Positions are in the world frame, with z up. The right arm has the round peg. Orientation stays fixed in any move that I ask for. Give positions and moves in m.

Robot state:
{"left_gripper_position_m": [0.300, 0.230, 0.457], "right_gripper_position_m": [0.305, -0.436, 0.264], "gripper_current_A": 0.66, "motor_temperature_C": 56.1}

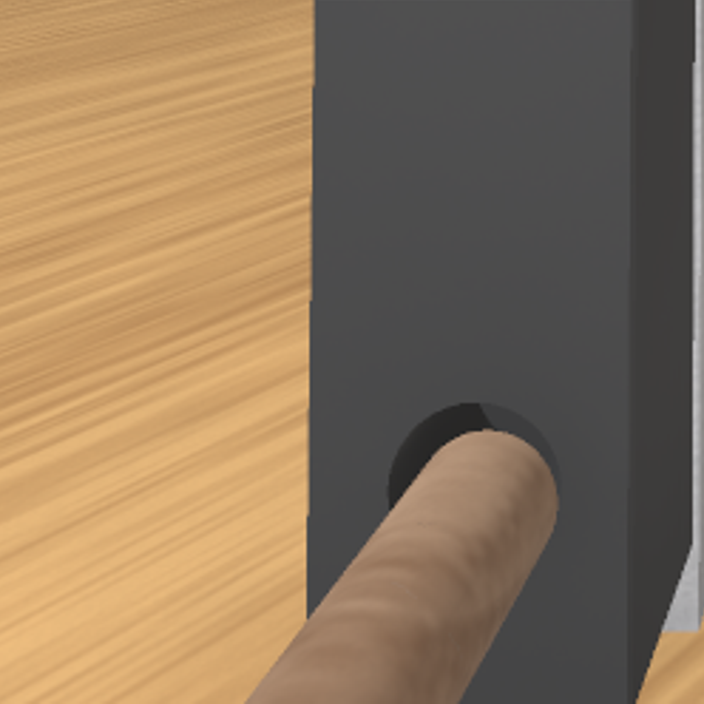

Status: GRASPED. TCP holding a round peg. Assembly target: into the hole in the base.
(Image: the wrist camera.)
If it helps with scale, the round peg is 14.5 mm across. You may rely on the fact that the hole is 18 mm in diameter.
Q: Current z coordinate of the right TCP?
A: 0.264
